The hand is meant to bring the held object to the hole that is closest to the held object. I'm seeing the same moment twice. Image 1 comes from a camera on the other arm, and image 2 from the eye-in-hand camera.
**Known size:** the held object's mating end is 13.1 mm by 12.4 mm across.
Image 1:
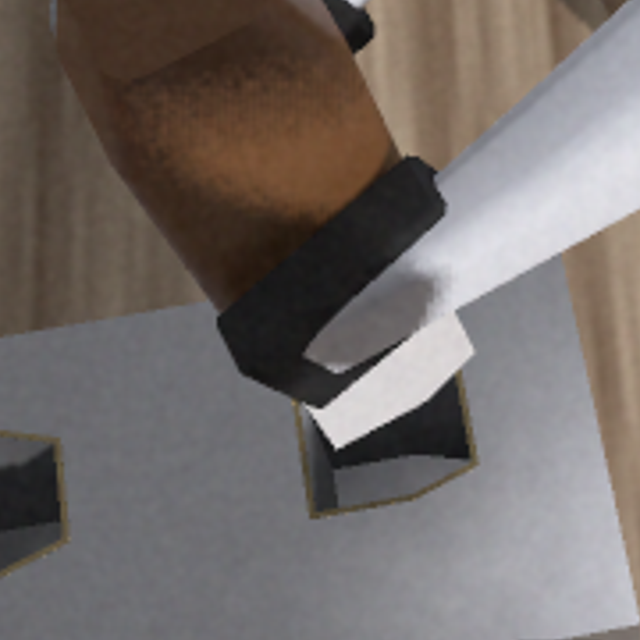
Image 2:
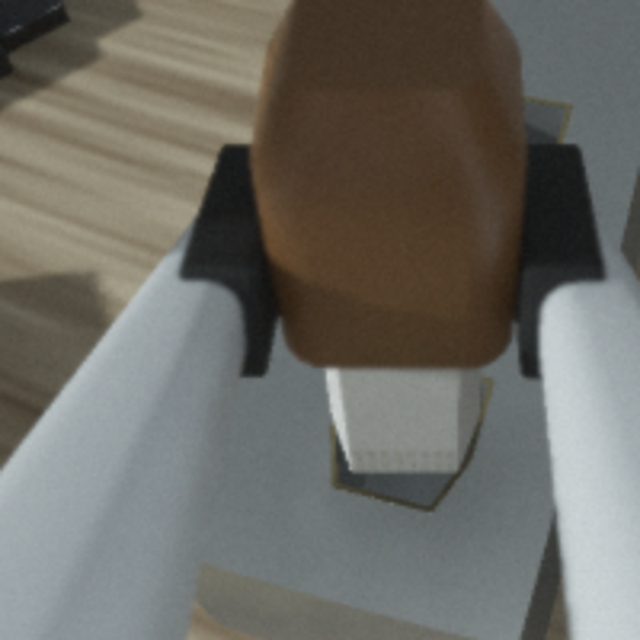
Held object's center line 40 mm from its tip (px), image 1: (183, 20)
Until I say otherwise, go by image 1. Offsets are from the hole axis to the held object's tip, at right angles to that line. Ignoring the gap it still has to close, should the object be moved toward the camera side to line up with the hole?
Yes
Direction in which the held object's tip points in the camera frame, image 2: [0.00, 0.71, 0.71]
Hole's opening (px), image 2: (404, 430)
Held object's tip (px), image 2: (406, 406)
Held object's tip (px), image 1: (380, 352)
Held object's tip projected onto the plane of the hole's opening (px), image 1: (397, 409)
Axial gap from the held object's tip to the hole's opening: 9.9 mm
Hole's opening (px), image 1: (384, 430)
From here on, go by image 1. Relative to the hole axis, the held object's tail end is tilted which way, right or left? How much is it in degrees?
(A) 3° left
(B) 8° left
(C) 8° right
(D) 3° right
B
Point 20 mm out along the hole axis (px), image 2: (376, 335)
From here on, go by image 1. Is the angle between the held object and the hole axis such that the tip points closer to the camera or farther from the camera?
Closer
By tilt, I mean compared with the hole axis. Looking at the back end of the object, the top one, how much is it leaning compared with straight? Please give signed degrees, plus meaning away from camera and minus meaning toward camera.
+3°
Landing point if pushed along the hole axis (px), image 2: (417, 448)
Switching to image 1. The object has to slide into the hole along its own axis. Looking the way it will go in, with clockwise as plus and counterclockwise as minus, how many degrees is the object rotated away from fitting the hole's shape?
-16°
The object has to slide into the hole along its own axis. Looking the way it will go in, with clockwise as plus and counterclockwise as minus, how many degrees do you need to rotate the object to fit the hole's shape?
+16°
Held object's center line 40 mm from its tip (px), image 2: (388, 66)
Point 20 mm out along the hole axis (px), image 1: (344, 308)
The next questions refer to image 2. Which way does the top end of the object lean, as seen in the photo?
Right
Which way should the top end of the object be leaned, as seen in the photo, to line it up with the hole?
Left
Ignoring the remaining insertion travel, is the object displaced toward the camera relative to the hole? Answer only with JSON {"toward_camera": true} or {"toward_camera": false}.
{"toward_camera": true}
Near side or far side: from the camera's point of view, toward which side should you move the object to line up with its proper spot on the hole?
Far side
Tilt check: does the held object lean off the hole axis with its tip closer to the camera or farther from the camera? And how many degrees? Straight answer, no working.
Closer, 5°
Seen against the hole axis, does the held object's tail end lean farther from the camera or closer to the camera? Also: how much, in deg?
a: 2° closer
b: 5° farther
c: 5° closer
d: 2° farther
b
